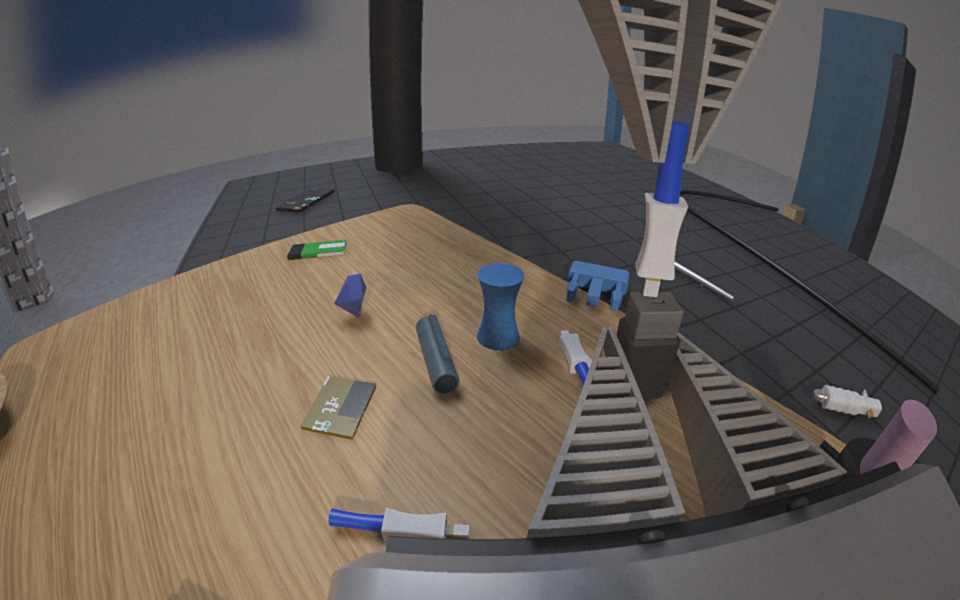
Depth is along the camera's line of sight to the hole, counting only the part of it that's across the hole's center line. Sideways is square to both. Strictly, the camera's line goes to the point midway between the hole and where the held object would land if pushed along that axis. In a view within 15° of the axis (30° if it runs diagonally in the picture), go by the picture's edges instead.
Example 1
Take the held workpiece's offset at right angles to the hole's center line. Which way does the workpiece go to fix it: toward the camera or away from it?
Toward the camera, 2 mm.
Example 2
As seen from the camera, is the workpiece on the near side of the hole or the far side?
far
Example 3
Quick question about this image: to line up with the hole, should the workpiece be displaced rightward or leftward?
It should be displaced rightward.
